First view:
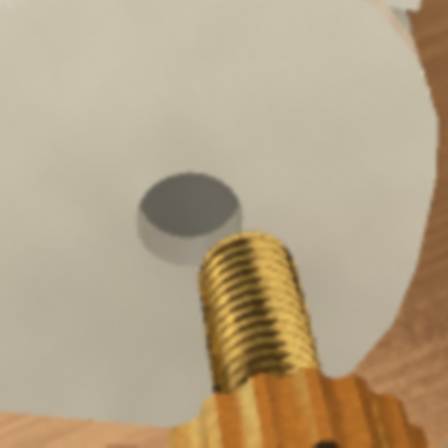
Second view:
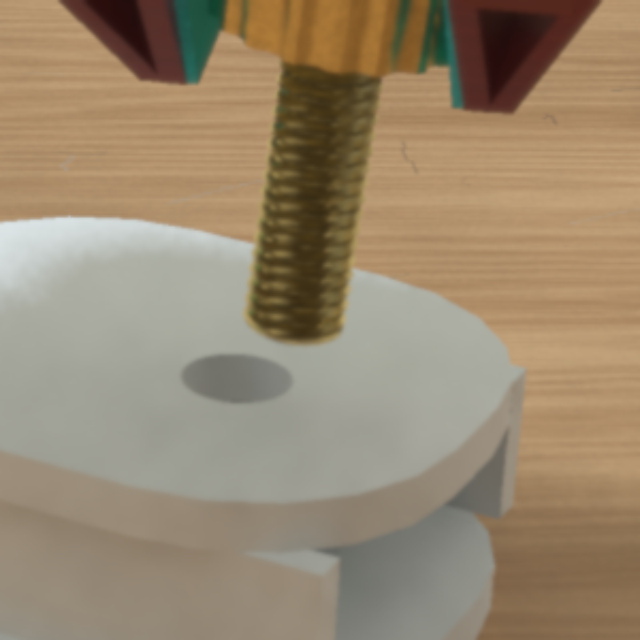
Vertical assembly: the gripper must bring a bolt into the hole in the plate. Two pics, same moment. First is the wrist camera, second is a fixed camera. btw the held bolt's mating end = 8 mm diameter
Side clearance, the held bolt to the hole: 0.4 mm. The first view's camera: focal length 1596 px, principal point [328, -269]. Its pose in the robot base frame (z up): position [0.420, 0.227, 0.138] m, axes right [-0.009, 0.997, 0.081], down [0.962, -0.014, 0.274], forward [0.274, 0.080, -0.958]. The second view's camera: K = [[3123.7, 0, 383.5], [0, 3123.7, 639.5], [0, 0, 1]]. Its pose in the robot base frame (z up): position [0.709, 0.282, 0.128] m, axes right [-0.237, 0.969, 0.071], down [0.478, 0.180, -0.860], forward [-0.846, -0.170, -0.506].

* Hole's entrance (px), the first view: [189, 219]
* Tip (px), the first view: [246, 272]
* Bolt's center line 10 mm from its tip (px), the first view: [262, 352]
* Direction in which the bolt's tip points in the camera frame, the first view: [-0.16, -0.27, 0.95]
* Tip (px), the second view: [293, 324]
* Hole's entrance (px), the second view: [236, 378]
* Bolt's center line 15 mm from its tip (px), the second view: [320, 143]
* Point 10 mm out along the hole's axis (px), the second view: [243, 260]
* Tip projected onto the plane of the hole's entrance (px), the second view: [288, 393]
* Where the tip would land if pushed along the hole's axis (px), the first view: [244, 229]
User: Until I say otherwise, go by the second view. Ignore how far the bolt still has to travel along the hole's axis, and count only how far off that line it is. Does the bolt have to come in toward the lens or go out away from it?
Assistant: out
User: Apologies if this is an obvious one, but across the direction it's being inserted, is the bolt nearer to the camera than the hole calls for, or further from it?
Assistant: nearer
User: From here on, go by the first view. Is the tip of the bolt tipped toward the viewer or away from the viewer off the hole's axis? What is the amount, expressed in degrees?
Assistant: 0°
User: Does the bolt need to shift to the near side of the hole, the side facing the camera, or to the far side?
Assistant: near
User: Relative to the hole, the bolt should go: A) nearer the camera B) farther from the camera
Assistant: A
